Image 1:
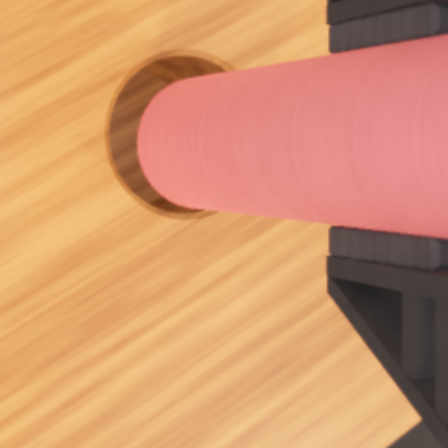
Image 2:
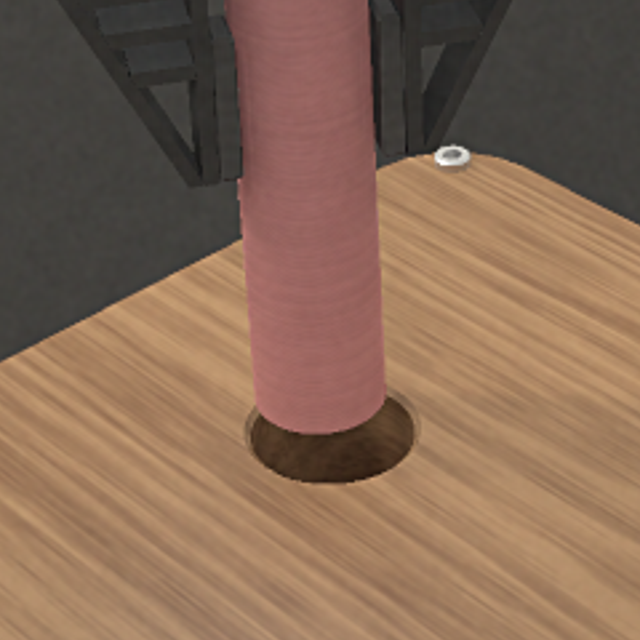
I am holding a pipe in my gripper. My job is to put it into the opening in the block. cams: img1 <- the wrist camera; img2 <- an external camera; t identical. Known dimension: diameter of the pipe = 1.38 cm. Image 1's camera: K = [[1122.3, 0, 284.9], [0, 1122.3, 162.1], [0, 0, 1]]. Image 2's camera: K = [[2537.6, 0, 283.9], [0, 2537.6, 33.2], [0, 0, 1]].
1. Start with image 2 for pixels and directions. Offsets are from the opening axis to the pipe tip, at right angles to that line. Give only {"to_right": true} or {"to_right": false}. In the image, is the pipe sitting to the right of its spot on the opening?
{"to_right": false}
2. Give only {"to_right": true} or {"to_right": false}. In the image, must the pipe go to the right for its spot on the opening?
{"to_right": true}
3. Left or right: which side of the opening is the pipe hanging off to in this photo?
left
